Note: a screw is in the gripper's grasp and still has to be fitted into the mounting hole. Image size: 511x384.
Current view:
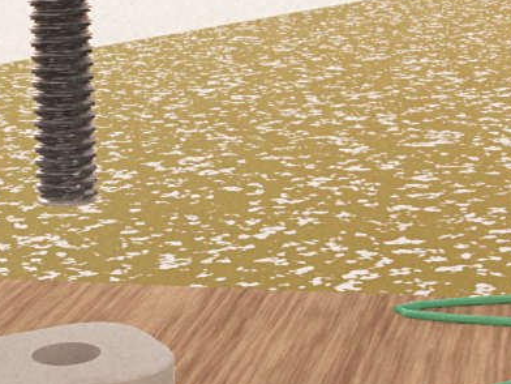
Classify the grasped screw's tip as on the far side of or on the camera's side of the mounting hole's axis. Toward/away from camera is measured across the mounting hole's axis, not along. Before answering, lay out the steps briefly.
Tip at (67,200), mounting hole at (66,353)
Gap along the axis ≈ 24.9 mm
Pushed straight in, it lands at (76,350)
Its miss has a component of 2.6 px away from the camera
Scale that way ≈ 2.04 px/mm
Offset = 2.6 / 2.04 = 1.3 mm
Final answer: far side
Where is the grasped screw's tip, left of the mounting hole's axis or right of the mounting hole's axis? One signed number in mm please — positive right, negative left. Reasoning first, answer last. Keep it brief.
Tip at (67,200), mounting hole at (66,353)
Gap along the axis ≈ 24.9 mm
Pushed straight in, it lands at (76,350)
Its miss has a component of 10.7 px right
Scale that way ≈ 6.16 px/mm
Offset = 10.7 / 6.16 = 1.7 mm
Final answer: 1.7
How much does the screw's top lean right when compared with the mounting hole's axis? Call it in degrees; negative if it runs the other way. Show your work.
Tip at (67,200)
20 mm back along its center line: (62,71)
If it were straight, that would be at (59,71)
The difference has a component of 3.4 px right
At about 6.59 px/mm, that's 3.4 / 6.59 = 0.5 mm
Its top leans asin(0.5 / 20) = 1° that way, so its tip points left
Final answer: 1
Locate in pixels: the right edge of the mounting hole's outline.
(100,351)
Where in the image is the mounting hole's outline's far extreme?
(65,342)
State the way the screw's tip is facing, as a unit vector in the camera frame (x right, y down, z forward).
[0.03, 0.94, 0.35]
